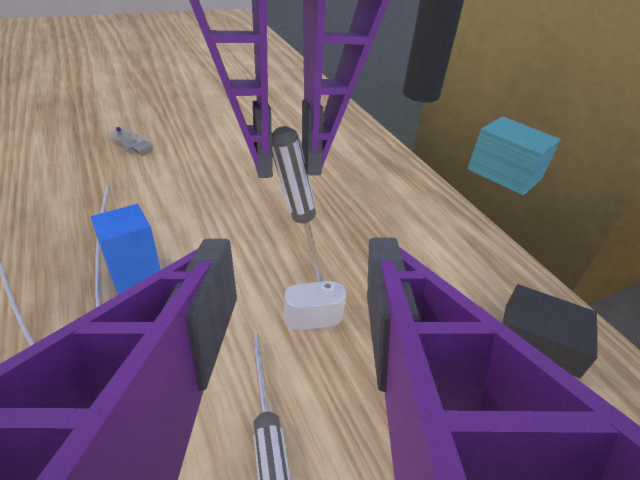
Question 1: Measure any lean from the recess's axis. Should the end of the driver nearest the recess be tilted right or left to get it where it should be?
left
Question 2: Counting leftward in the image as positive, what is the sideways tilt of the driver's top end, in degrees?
14°
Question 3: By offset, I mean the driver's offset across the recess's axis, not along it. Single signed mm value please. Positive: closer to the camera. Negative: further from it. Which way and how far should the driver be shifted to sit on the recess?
3.6
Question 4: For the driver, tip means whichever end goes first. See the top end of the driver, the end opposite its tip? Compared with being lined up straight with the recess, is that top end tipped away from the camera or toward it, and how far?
Toward the camera, 4 degrees.
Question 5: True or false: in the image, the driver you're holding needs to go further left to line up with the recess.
False
